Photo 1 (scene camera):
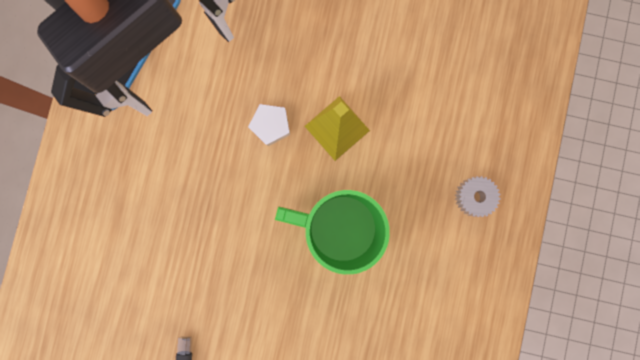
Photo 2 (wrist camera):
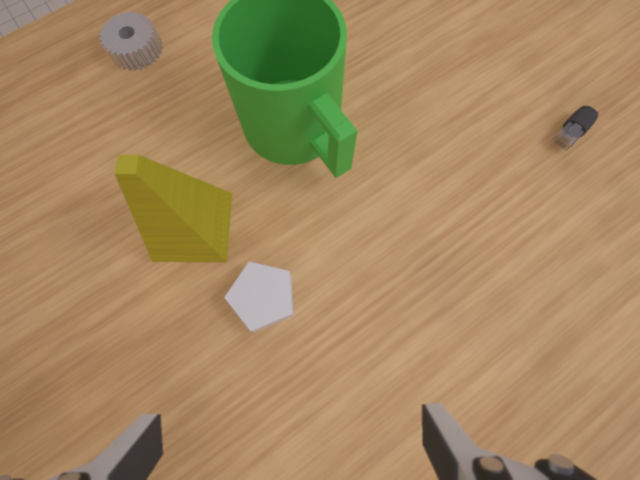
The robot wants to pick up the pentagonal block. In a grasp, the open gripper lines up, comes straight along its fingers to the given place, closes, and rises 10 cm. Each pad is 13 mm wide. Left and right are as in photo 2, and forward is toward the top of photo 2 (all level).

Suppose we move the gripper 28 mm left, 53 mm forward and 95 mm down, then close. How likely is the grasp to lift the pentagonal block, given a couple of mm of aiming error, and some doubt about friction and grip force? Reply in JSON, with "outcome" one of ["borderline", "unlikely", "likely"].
{"outcome": "likely"}

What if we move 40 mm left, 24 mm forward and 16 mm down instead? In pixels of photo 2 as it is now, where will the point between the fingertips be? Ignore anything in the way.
[188, 346]

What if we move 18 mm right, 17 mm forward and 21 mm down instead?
[345, 366]

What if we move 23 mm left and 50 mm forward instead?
[228, 269]

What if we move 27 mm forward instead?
[293, 338]
